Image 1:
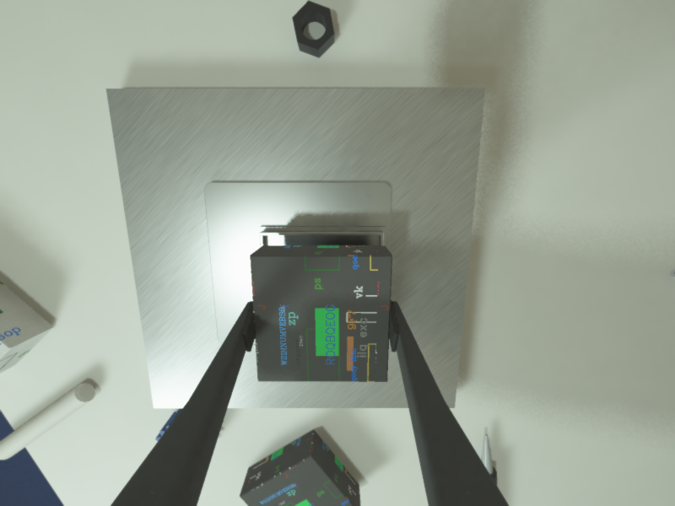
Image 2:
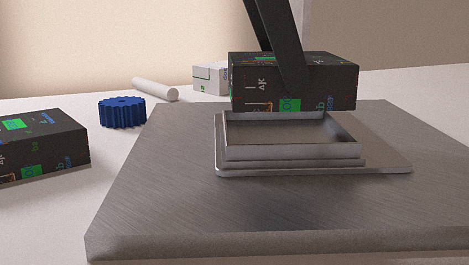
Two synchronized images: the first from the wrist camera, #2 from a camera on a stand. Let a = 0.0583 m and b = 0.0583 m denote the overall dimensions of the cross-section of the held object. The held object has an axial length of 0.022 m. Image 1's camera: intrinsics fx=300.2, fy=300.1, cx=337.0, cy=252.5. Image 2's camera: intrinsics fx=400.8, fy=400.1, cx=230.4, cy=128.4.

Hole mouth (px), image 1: [322, 291]
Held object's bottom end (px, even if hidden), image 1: [324, 302]
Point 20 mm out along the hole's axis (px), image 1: [320, 305]
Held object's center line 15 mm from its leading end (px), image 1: [322, 315]
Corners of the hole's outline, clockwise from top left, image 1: [262, 235], [381, 235], [377, 343], [267, 343]
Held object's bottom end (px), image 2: [283, 98]
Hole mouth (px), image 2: [282, 124]
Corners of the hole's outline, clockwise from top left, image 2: [225, 110], [323, 109], [357, 142], [228, 144]
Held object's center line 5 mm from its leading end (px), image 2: [284, 89]
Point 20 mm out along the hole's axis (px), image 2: [284, 89]
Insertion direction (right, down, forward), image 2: [0.00, 0.95, 0.30]
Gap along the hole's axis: 15.4 mm
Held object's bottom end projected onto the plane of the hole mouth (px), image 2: [282, 125]
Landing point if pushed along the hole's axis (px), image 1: [325, 292]
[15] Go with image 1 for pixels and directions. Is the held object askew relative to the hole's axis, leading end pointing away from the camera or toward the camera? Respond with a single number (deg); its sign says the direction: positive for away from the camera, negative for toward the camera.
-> 0
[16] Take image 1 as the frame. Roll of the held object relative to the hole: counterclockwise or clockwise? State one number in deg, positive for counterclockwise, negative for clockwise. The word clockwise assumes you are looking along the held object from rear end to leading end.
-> 0
